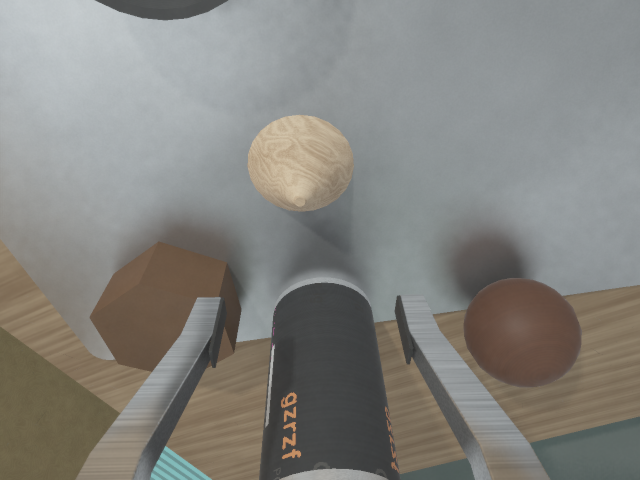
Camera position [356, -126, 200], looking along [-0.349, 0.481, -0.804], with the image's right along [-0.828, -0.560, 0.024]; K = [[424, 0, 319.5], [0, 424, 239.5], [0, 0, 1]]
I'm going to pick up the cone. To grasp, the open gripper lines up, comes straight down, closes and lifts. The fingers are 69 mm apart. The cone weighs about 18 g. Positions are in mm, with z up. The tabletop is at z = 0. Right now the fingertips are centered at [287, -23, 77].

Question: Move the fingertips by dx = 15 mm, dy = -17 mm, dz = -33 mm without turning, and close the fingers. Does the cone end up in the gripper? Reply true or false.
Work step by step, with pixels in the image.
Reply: Open fingertips: [224, 214] and [382, 213]
Their height above the table: 44 mm
Way in: clear.
Between the pads: nothing. They close 9 mm short of it.
Answer: false

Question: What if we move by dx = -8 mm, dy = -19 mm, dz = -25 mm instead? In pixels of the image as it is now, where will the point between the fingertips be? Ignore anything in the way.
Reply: [350, 244]

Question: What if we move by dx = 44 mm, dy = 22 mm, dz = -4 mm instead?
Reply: [189, 289]
